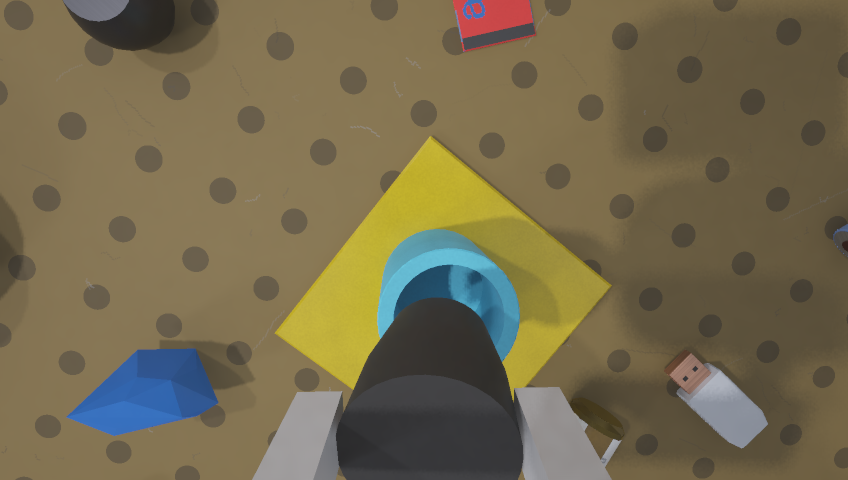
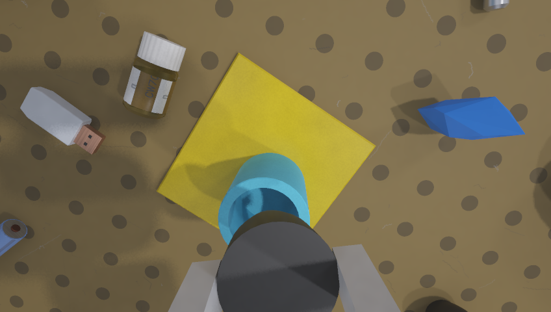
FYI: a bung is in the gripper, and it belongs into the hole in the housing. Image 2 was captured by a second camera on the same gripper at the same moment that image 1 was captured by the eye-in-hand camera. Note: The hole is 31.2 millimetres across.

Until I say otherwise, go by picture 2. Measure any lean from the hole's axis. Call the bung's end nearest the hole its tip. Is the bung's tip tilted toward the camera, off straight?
No.
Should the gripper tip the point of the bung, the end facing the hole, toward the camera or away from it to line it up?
Toward the camera
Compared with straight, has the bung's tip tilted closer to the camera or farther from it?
Farther from the camera.
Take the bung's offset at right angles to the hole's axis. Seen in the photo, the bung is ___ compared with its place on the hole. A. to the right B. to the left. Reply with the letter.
A
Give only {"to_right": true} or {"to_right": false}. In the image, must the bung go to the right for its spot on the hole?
{"to_right": false}
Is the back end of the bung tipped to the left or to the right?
right
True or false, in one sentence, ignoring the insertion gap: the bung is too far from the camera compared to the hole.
False, it is not too far from the camera.
